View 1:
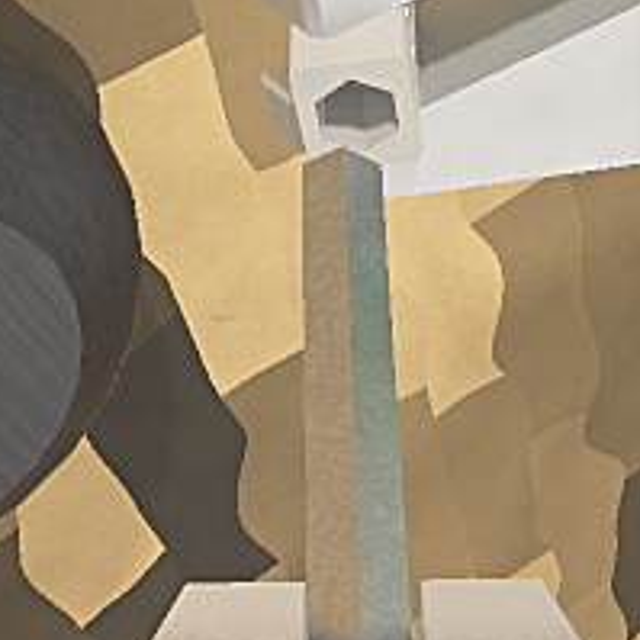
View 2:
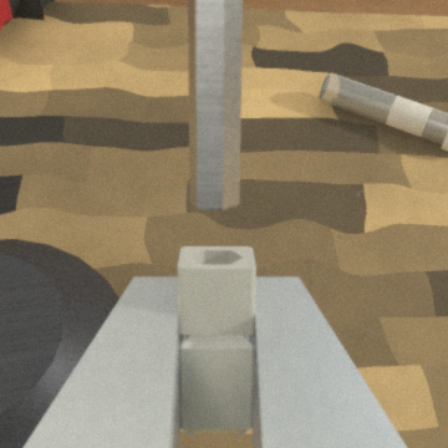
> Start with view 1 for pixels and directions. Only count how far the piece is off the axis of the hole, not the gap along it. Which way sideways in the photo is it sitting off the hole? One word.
left

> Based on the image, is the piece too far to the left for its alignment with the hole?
Yes

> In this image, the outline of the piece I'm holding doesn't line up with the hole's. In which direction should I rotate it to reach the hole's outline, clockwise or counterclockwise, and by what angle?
Counterclockwise, 12°.
